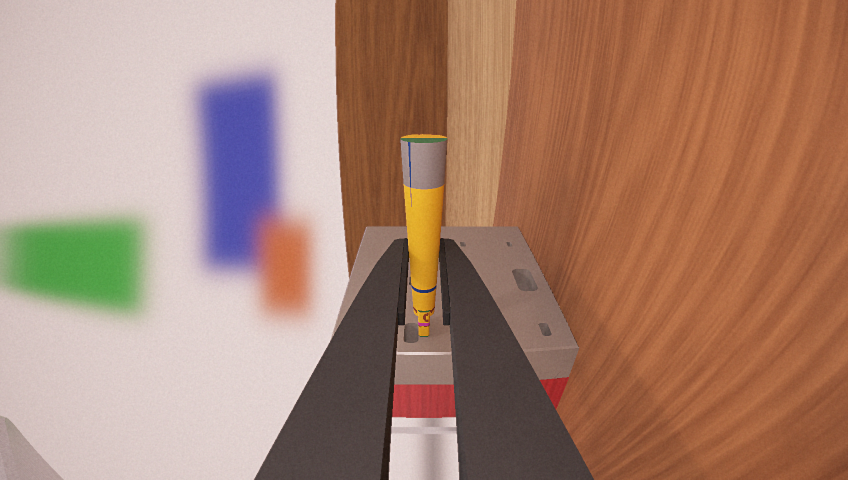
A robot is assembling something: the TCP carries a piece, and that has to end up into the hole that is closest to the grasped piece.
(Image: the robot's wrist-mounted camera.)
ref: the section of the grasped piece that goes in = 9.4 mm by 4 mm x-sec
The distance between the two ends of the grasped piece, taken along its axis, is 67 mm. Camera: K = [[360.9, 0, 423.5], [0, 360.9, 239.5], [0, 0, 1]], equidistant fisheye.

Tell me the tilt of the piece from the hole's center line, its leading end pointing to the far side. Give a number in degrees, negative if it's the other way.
0
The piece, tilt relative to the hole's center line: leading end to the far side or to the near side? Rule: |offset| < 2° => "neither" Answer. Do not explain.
neither
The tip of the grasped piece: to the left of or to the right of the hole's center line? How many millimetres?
right, 5 mm
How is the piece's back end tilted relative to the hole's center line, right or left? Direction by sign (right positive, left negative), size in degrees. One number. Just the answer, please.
0
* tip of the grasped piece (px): [424, 328]
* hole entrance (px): [411, 332]
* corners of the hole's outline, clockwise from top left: [404, 323], [418, 323], [418, 342], [403, 342]
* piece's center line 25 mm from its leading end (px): [424, 270]
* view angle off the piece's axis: 49°
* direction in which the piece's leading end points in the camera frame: [0.00, 0.89, 0.46]
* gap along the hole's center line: 1 mm
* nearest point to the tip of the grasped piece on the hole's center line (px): [411, 330]
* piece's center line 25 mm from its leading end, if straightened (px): [424, 270]
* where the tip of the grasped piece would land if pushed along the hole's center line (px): [424, 330]
